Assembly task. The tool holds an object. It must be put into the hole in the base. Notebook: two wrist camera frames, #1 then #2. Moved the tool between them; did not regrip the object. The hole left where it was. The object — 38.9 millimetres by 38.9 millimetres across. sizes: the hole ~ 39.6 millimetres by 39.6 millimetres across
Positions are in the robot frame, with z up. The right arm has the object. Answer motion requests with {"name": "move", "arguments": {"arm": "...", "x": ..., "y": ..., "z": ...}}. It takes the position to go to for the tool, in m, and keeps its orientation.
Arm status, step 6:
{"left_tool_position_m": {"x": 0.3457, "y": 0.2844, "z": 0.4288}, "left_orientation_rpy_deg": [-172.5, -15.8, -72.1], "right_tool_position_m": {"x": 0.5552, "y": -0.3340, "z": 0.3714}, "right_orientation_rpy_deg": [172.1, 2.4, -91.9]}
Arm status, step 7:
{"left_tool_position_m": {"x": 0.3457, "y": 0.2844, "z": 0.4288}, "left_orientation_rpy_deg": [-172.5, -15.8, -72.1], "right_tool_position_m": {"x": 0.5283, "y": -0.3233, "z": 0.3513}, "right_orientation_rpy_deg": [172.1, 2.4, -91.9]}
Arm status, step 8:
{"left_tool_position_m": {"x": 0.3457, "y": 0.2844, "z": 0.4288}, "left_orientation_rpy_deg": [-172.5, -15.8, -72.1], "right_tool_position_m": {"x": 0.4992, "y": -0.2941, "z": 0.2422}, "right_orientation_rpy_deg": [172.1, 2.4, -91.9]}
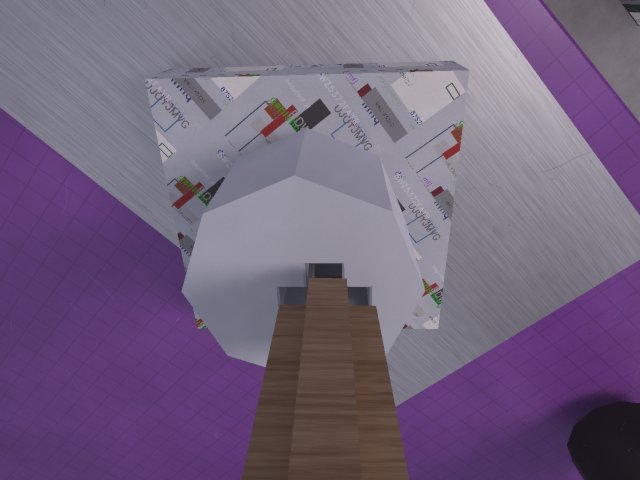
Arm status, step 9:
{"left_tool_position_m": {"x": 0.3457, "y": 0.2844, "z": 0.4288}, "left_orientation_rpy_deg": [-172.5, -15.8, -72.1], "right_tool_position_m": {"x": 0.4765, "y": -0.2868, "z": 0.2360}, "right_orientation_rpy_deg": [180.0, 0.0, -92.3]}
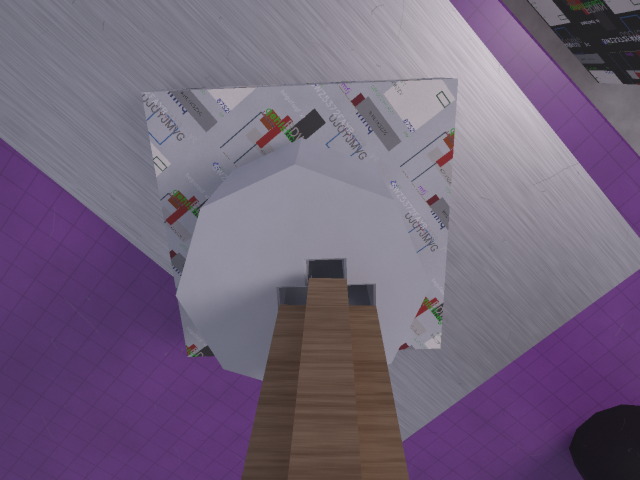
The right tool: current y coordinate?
-0.2868
